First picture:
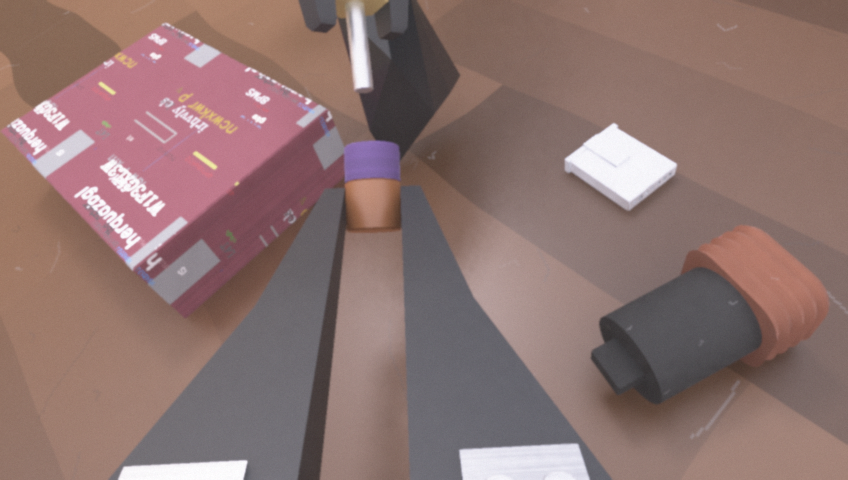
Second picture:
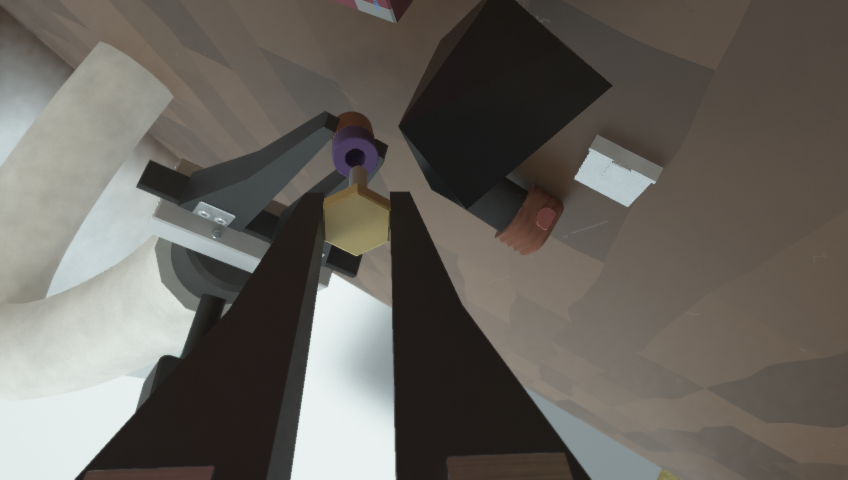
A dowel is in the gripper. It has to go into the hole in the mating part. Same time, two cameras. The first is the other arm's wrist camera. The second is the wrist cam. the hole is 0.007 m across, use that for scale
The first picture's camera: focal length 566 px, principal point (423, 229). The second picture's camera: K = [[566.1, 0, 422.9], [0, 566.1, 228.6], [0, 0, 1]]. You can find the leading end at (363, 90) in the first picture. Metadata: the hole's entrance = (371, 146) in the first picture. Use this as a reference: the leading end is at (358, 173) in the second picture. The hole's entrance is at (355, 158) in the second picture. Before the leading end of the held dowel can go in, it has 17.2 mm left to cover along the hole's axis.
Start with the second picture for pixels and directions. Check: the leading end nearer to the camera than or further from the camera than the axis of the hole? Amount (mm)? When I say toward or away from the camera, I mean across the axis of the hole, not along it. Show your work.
The second picture: leading end at (358, 173), hole at (355, 158)
The first picture: leading end at (363, 90), hole at (371, 146)
Let g be the gap along the axis, d the offset away from the second picture's camera, and s the offset to the right in the second picture
s ≈ 0.2 mm
In the second picture it looks 4.6 mm out along the axis: 0.43 g + 0.9 d = 4.6
In the first picture it looks 16.2 mm out along the axis: 0.98 g + 0.17 d - 0.12 s = 16.2
Solving: g = 17.1 mm, d = -3.1 mm
=> Nearer, 3.1 mm

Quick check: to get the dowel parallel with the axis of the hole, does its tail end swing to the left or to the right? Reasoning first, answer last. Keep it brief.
Leading end at (358, 173)
30 mm back along its center line: (356, 223)
If it were straight, that would be at (366, 224)
The difference has a component of 9.3 px to the left
At about 3.77 px/mm, that's 9.3 / 3.77 = 2.5 mm
Its tail end leans asin(2.5 / 30) = 5° that way, so its leading end points to the right
=> Right

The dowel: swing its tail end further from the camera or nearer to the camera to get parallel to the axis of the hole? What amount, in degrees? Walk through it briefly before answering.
If it were straight, the dowel would be seen about 27° from end-on
It's seen about 27° from end-on
Its tail end leans 27 - 27 = 0°
=> 0 degrees

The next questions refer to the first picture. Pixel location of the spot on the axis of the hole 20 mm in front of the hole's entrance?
(369, 78)

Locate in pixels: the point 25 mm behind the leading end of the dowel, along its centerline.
(354, 6)

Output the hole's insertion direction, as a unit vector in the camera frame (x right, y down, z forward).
[0.04, 1.00, -0.07]

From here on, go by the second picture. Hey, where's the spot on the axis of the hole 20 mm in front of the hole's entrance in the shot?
(360, 186)

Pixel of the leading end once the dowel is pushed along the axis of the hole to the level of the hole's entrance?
(355, 149)

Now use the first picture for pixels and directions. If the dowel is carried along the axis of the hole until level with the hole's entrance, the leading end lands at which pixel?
(365, 149)

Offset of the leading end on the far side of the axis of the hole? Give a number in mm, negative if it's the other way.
2.7

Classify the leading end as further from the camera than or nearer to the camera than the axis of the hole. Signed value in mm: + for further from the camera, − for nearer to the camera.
2.7
